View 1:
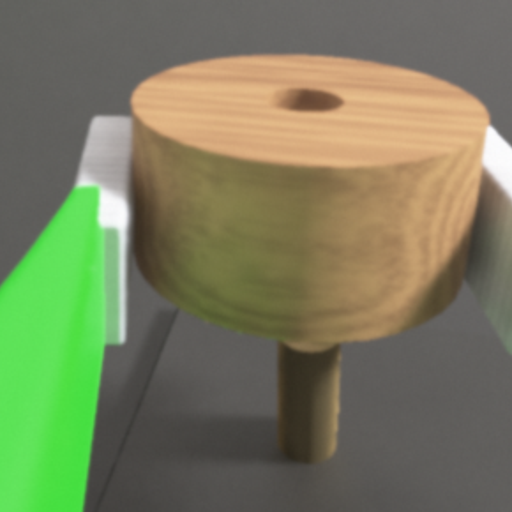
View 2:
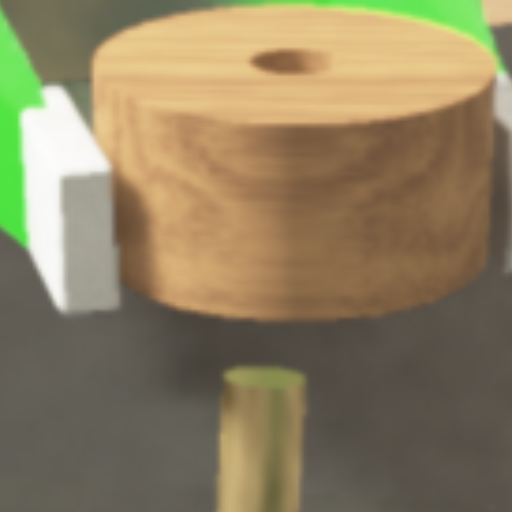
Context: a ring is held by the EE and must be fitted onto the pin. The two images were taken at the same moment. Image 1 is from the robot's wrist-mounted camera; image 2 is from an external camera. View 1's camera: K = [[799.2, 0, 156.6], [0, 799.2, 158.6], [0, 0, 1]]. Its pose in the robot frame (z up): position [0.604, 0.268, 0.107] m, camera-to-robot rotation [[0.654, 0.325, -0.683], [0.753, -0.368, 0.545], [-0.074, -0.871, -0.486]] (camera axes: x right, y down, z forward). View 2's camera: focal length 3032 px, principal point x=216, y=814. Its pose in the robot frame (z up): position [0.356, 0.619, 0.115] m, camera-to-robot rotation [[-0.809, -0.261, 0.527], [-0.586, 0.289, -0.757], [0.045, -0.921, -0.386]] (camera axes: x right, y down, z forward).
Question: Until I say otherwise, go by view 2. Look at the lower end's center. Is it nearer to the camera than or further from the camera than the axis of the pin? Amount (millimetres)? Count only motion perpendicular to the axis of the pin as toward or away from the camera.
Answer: Further, 0.7 mm

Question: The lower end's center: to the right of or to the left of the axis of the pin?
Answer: Right

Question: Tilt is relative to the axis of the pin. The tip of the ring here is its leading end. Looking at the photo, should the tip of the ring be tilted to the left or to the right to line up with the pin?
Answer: To the left.

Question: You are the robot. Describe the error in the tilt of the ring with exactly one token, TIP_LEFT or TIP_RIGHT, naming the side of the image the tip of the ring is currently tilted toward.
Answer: TIP_RIGHT

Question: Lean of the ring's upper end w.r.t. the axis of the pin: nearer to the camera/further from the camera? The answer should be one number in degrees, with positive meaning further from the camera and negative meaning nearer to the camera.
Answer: -8

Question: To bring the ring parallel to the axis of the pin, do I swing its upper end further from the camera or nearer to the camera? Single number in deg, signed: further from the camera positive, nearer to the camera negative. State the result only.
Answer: 8
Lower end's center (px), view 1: x=293, y=250
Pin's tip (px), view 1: x=309, y=329
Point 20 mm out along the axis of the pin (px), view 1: x=311, y=214
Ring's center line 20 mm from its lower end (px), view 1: x=303, y=111
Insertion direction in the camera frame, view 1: [0.07, 0.87, 0.49]
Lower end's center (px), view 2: x=291, y=251
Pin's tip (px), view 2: x=264, y=377
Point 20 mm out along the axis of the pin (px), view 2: x=274, y=202
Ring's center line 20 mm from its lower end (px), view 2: x=294, y=76
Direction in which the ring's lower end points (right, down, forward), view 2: [0.00, 0.86, 0.51]
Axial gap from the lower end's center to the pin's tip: 14.5 mm
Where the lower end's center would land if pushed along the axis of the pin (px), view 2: x=285, y=377
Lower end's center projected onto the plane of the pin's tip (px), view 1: x=292, y=331
